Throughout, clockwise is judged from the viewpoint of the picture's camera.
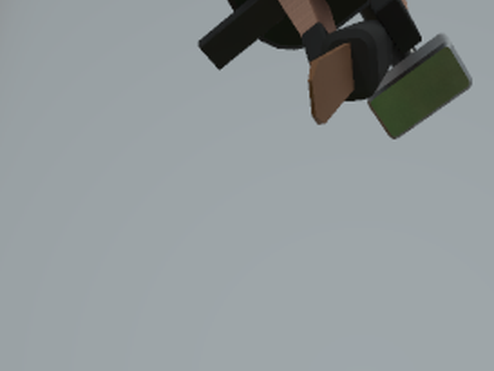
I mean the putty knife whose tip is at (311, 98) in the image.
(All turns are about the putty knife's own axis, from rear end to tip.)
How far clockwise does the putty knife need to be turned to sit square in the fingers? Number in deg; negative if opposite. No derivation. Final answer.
-29.7
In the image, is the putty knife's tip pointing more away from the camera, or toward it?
Toward
